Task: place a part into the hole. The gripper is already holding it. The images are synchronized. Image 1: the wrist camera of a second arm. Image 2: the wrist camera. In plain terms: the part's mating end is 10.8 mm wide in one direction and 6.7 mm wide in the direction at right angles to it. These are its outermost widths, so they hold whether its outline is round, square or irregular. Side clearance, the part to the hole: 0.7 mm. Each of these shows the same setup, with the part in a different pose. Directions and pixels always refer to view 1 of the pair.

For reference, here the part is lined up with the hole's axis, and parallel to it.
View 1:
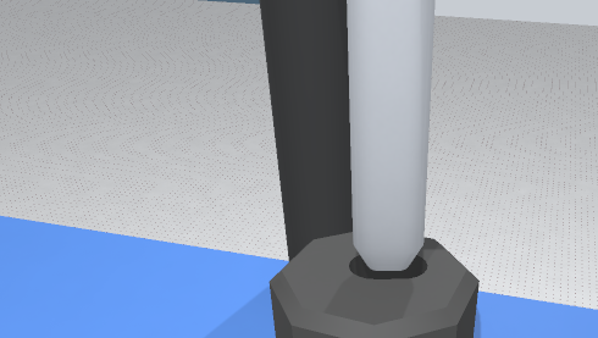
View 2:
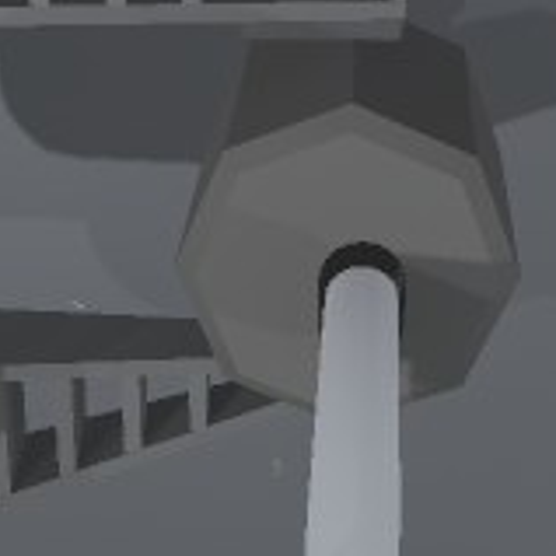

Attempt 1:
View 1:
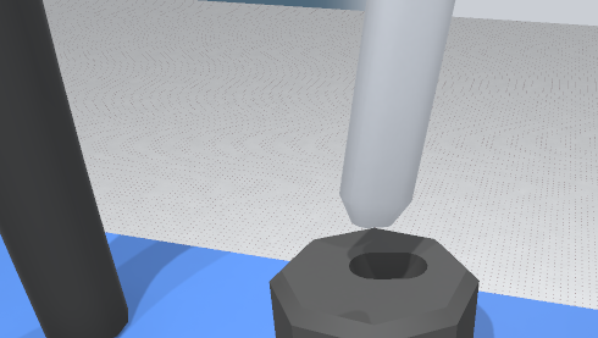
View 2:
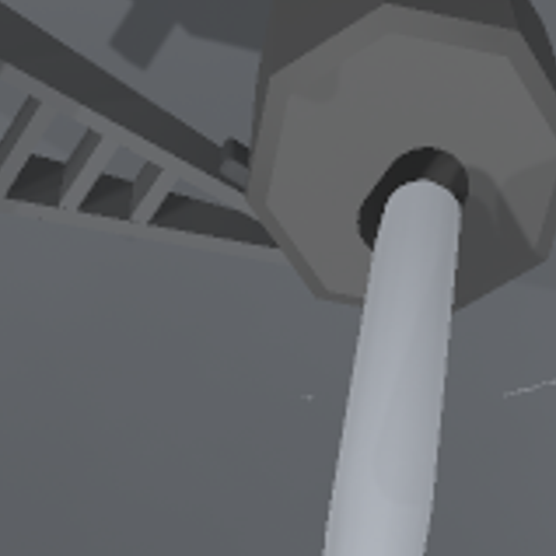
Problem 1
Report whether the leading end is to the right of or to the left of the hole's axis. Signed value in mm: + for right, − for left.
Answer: -2
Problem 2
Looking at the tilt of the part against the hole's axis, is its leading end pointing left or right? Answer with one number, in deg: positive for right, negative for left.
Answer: -9
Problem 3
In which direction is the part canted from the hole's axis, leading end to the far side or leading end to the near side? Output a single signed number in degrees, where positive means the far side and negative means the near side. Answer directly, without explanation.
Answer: 1
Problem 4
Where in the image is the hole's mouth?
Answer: (388, 265)
